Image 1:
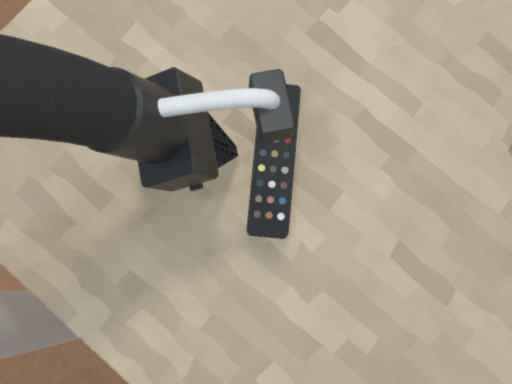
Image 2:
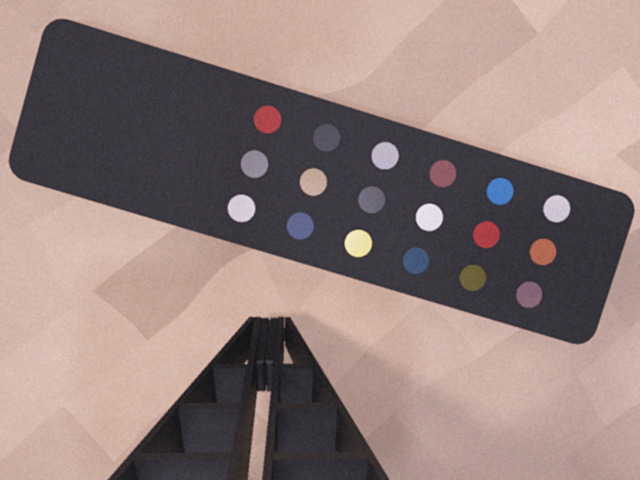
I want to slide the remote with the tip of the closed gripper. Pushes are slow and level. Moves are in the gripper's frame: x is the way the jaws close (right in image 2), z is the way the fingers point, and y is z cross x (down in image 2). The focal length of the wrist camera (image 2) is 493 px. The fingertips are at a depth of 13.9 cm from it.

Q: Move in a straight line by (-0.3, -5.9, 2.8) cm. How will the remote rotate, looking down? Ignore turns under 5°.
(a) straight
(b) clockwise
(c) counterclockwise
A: b

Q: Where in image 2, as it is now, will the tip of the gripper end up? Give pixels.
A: (258, 96)

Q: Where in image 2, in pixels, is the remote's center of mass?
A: (326, 188)

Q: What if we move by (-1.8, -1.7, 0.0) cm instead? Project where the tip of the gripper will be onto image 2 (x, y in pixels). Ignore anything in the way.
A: (198, 281)

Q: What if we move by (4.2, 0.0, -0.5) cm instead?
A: (422, 343)

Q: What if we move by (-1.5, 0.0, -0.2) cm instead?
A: (214, 336)
